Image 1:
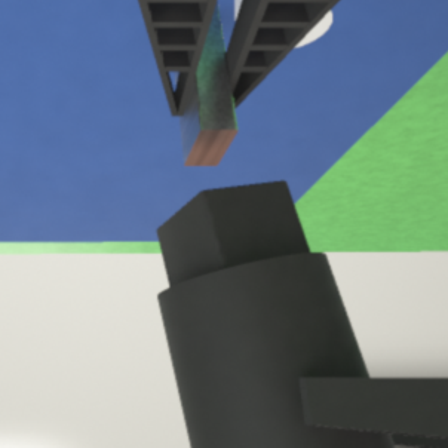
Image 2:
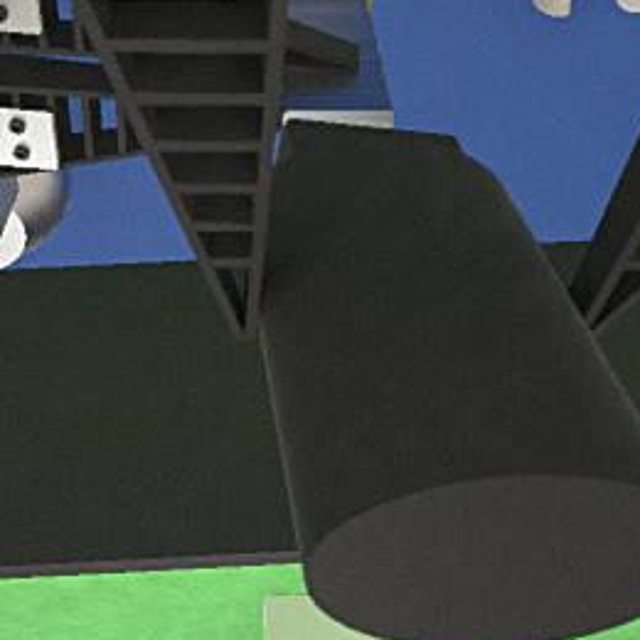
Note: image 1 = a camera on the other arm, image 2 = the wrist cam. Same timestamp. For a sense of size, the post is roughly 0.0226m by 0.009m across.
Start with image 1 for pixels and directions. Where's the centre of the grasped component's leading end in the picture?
[215, 207]
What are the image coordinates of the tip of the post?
[209, 149]
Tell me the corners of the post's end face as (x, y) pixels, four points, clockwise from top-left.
[200, 129], [239, 129], [217, 166], [183, 166]
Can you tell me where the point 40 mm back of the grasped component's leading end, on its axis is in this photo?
[267, 391]
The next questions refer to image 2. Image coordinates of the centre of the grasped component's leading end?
[359, 172]
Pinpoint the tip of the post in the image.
[337, 128]
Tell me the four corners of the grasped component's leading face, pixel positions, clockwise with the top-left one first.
[285, 116], [459, 135], [427, 223], [263, 208]
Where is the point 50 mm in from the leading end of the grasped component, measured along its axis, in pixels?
[424, 344]
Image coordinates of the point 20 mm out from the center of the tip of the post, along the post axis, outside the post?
[349, 194]
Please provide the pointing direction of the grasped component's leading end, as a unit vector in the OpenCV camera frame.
[-0.08, -0.61, 0.79]
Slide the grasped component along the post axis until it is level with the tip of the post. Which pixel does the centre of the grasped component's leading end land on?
[350, 127]
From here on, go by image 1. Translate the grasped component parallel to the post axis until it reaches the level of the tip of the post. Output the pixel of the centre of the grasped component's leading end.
[208, 153]
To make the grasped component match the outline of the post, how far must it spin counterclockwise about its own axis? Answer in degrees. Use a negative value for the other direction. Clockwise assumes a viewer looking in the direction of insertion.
9
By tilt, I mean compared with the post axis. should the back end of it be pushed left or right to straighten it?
left
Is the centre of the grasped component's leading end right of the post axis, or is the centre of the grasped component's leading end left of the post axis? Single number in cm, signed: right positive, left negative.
0.0
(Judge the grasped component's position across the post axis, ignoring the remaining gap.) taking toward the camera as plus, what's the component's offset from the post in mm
-3 mm
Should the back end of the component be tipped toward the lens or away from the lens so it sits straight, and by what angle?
Toward the lens, 5°
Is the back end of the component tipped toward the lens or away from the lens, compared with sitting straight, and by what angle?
Away from the lens, 5°
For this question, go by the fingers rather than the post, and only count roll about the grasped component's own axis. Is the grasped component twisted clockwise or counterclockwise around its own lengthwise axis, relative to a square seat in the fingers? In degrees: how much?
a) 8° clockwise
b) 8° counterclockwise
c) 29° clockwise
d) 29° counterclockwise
a
